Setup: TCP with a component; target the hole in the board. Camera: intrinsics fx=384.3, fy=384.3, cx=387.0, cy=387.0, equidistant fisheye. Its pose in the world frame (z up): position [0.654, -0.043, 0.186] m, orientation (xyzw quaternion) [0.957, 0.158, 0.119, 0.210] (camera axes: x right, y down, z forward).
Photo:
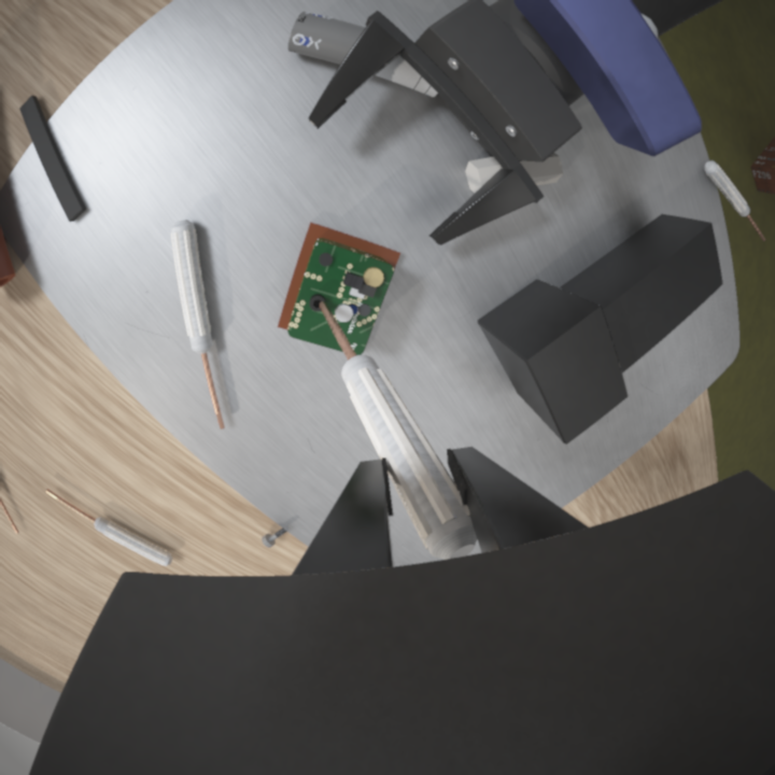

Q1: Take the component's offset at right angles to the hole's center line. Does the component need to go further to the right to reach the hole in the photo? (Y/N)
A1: N
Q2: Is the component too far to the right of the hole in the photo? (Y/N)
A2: Y
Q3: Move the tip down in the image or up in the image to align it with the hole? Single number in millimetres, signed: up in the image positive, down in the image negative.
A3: 0
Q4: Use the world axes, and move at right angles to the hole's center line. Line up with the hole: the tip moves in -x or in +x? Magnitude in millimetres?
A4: -x, 2 mm
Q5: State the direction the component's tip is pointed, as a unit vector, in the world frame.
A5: [-0.27, 0.11, -0.96]
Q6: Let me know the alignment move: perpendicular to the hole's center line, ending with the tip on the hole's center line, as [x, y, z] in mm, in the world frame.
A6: [-2.0, -0.8, 0.0]
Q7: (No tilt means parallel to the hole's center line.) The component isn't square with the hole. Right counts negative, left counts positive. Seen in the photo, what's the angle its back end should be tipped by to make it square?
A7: 12°
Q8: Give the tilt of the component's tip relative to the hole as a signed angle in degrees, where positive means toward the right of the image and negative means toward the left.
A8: -12°
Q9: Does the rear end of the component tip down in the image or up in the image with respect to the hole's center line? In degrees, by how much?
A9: Down, 12°
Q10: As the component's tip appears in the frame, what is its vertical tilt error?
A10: Tip tilted up
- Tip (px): (322, 304)
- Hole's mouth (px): (317, 303)
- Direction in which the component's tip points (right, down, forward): [-0.36, -0.58, 0.73]
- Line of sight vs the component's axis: 28°
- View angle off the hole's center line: 14°
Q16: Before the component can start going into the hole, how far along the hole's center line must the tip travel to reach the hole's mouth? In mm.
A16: Can't tell exactly when looking along the axis: roughly 0 to 11 mm. A look from the side would help.
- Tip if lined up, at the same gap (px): (317, 304)
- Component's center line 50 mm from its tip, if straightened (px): (323, 347)
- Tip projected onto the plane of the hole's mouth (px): (322, 303)
